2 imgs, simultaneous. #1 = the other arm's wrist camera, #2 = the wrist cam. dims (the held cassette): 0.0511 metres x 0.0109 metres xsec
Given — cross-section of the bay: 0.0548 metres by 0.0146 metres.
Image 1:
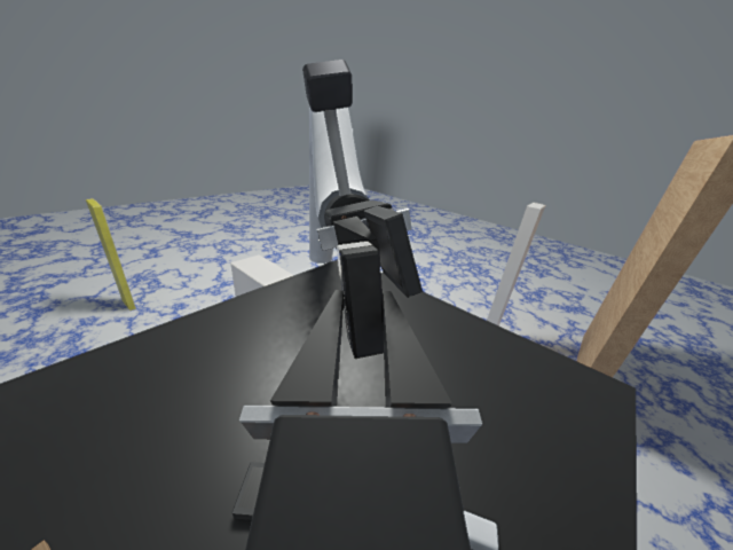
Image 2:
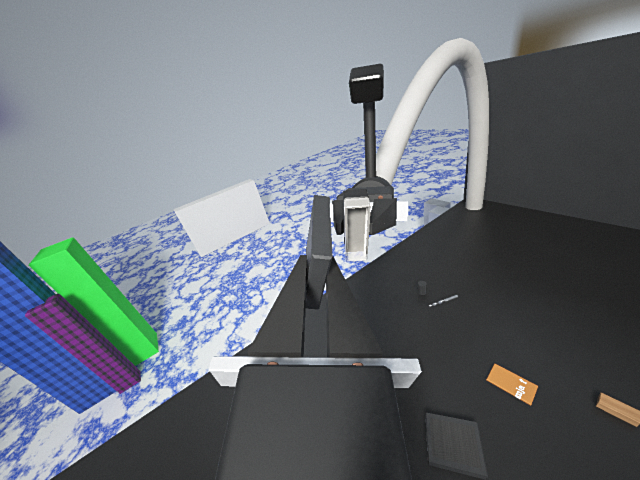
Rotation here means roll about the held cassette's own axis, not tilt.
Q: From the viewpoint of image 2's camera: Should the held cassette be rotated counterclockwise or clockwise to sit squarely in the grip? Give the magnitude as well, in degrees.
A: Counterclockwise, 7 deg
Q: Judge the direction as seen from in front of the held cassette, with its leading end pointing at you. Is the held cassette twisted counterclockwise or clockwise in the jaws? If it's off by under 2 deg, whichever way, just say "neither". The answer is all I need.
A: Counterclockwise
